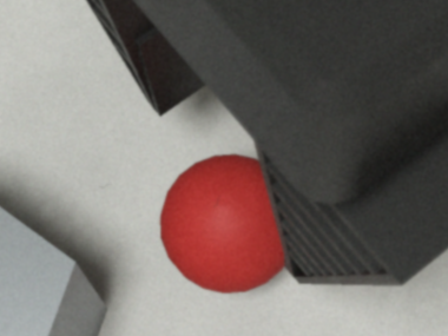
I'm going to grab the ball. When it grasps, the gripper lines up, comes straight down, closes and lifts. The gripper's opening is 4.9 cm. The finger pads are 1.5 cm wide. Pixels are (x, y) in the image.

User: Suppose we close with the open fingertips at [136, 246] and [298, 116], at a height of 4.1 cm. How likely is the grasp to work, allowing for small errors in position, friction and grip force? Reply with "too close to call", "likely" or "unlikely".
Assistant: unlikely
